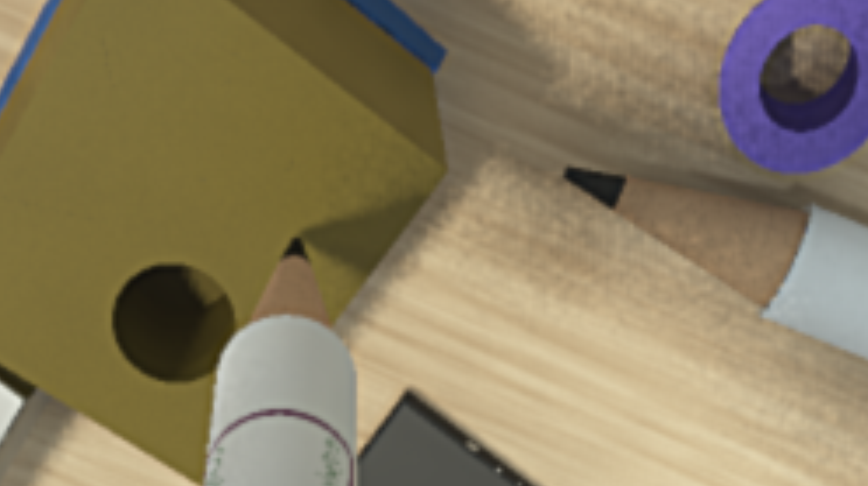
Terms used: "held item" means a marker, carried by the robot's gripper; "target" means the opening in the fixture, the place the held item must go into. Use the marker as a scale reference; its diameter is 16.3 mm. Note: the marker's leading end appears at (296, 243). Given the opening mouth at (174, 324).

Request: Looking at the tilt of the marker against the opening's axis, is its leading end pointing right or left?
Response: right
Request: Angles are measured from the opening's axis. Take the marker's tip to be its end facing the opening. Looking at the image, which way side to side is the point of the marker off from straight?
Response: Right
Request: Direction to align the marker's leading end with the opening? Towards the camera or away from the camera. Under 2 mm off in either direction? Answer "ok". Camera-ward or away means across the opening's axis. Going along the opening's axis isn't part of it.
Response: away
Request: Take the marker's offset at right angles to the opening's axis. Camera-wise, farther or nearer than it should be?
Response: Nearer
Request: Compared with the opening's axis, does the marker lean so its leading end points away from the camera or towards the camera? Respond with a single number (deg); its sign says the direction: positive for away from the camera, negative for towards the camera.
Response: -1.3
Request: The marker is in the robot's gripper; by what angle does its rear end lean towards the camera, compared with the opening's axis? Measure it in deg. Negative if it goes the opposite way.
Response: -1.3
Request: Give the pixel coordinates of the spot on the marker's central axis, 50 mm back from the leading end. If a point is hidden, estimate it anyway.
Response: (282, 449)
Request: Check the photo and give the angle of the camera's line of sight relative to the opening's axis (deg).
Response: 26.2°
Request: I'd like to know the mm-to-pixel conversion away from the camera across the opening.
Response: 7.0
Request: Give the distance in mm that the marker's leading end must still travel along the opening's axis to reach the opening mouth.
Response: 2.6 mm
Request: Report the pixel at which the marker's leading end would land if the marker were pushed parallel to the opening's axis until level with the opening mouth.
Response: (296, 234)
